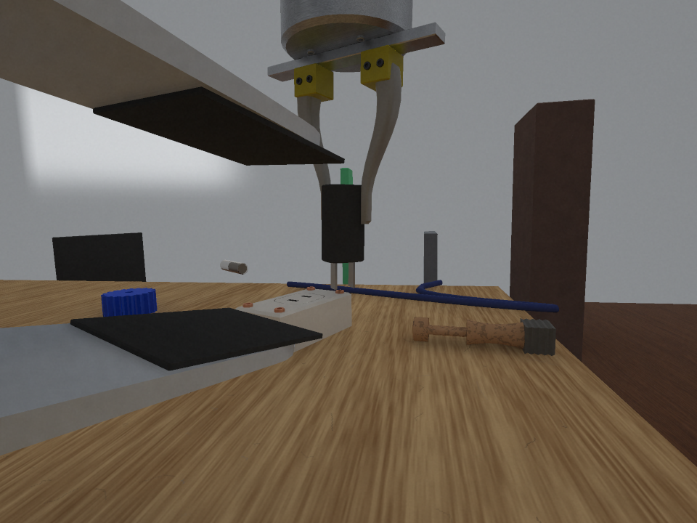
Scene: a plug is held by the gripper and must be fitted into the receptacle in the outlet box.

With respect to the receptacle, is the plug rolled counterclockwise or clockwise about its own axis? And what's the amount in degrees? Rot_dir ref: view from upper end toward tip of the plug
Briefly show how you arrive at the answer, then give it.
Across its tip, its midline runs from (332, 289) to (352, 287)
Matched to the receptacle, that would run from (336, 290) to (348, 286)
So it's rolled about 29° clockwise
Answer: 29 degrees clockwise

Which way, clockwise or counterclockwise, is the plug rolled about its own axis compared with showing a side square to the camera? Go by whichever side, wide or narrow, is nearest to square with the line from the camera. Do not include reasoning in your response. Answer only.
Counterclockwise

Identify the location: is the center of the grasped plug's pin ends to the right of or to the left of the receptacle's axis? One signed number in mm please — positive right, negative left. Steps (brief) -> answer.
Tip at (342, 288), receptacle at (299, 298)
Gap along the axis ≈ 4.9 mm
Pushed straight in, it lands at (342, 295)
Its miss has a component of 43.2 px right
Scale that way ≈ 1.59 px/mm
Offset = 43.2 / 1.59 = 27.2 mm
Answer: 27.2

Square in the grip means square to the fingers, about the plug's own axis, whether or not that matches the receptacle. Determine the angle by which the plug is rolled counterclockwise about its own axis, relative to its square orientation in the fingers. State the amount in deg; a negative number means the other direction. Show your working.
Across its tip, its midline runs from (332, 289) to (352, 287)
Square in the fingers, that would run from (336, 290) to (348, 286)
So it's rolled about 29° clockwise
Answer: -29

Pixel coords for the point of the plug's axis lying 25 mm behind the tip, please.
(342, 248)

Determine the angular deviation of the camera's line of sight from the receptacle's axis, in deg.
78

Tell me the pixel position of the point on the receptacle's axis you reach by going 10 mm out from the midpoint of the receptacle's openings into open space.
(299, 282)

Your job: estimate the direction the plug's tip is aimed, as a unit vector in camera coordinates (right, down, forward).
[-0.01, 0.99, 0.14]

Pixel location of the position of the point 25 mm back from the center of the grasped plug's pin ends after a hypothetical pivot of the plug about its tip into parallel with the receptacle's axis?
(341, 248)
